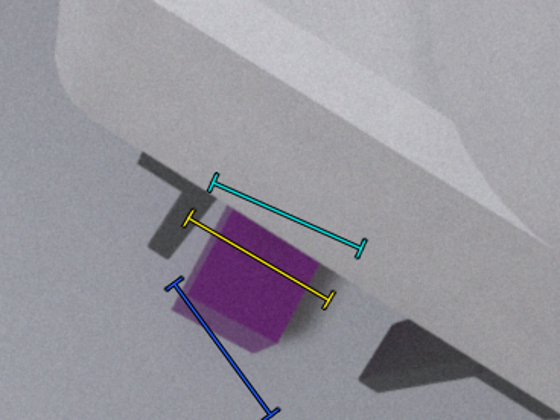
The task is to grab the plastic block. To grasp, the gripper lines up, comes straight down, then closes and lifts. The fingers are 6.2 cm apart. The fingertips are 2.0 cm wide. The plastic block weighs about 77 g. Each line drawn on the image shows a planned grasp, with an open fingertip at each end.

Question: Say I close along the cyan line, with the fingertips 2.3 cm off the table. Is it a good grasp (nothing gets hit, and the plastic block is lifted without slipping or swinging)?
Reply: Yes
